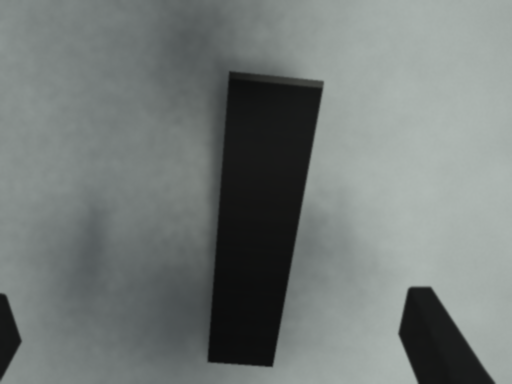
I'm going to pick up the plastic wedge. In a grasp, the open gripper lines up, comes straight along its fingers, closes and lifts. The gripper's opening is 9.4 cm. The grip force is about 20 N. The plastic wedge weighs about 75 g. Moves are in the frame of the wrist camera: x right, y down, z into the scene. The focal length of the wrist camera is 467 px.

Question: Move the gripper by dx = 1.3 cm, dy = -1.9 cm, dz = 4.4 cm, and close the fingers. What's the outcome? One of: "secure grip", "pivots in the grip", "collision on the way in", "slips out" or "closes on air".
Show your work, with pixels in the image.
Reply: Open fingertips: (122, 226) and (401, 222)
Their height above the table: 3.4 cm
Way in: clear.
Between the pads: nothing. They close 0.4 cm short of it.
Answer: closes on air
